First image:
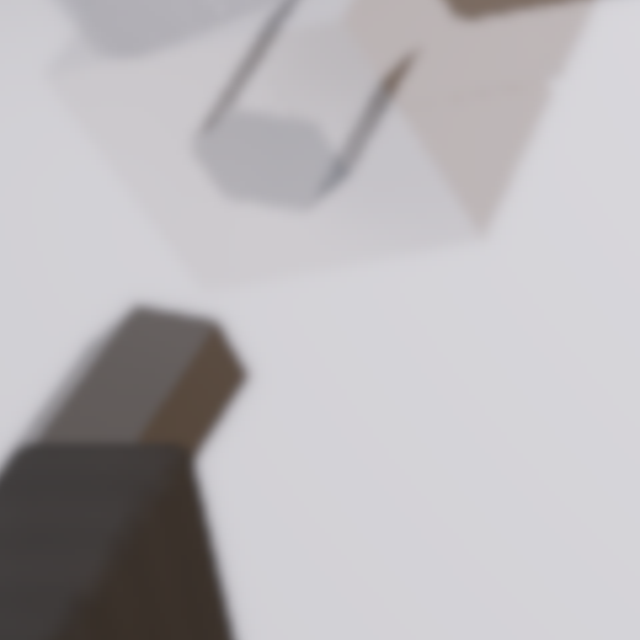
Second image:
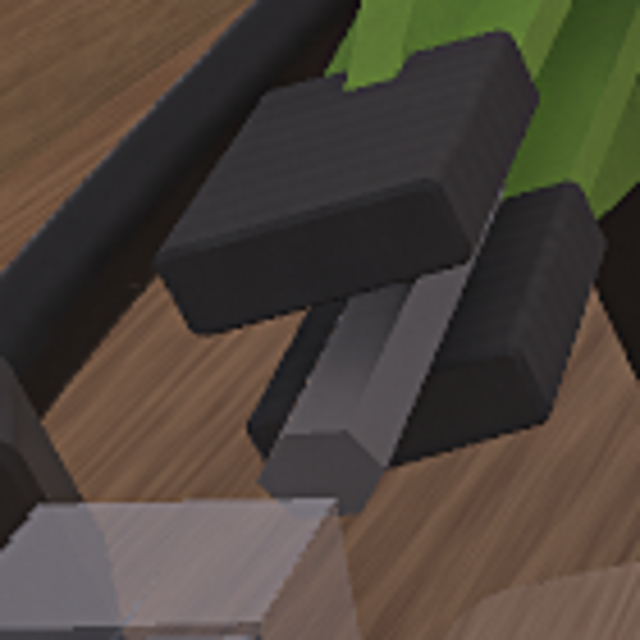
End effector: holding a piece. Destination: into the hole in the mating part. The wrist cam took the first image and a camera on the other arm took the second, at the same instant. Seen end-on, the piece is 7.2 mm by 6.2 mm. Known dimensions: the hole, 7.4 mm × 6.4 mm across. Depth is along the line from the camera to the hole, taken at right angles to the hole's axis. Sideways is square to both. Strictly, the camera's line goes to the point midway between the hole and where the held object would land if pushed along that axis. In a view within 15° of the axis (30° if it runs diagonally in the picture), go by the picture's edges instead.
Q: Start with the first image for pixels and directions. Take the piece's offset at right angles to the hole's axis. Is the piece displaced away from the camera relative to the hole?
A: Yes
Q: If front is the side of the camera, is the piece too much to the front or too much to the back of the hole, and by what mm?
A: Too much to the back, 4 mm.
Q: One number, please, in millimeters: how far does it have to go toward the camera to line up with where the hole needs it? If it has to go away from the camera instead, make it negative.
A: +4 mm
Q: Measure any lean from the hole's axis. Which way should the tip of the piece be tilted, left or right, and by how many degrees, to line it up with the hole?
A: Left, 3.8 degrees
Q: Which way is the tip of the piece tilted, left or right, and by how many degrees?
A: Right, 3.8 degrees
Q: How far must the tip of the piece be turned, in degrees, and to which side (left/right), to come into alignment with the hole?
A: 3.8 degrees, left
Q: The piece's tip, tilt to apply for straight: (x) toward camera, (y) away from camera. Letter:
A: x
